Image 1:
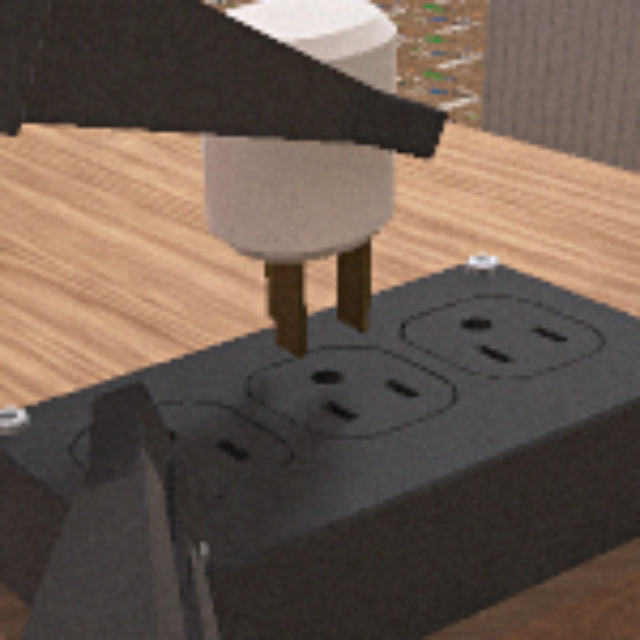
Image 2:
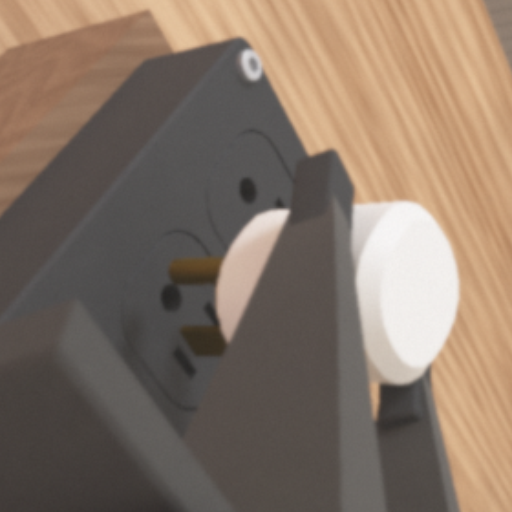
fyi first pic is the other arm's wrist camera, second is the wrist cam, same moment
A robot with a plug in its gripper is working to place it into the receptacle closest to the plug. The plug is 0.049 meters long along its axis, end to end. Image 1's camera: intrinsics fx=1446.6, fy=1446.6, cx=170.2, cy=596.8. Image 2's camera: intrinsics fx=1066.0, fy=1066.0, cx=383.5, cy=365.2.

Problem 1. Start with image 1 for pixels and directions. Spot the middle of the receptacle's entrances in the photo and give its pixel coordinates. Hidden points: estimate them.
(349, 389)

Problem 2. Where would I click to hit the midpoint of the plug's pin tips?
(303, 328)

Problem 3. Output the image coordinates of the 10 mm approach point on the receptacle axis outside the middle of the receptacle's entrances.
(350, 332)

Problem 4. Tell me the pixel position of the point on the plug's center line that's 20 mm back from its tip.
(300, 210)

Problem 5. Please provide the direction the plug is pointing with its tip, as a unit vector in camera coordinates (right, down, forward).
[0.08, 0.80, 0.59]

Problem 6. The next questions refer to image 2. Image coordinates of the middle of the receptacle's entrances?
(187, 320)

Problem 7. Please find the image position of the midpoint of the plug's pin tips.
(191, 296)

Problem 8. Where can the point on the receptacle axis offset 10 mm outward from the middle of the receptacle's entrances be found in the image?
(226, 318)

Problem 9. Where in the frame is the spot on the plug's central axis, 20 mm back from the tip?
(277, 295)

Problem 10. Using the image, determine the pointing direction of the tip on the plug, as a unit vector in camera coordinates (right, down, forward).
[-0.84, -0.02, 0.54]

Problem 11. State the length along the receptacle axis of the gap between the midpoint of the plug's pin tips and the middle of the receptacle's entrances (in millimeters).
8.7

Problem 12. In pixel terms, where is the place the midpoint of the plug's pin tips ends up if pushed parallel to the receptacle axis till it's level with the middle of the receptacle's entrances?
(156, 299)

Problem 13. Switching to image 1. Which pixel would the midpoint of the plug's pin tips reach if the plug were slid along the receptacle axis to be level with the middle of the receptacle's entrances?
(303, 377)

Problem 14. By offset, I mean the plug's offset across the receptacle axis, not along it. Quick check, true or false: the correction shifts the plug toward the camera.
True

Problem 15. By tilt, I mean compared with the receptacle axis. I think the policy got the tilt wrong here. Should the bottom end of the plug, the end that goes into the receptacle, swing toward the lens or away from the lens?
toward

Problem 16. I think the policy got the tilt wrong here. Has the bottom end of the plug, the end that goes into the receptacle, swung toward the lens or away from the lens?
away

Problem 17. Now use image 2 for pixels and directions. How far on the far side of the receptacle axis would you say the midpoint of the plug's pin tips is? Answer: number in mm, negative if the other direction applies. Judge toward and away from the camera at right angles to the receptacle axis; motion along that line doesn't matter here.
-7.7

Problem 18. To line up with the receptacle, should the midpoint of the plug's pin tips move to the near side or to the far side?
far side
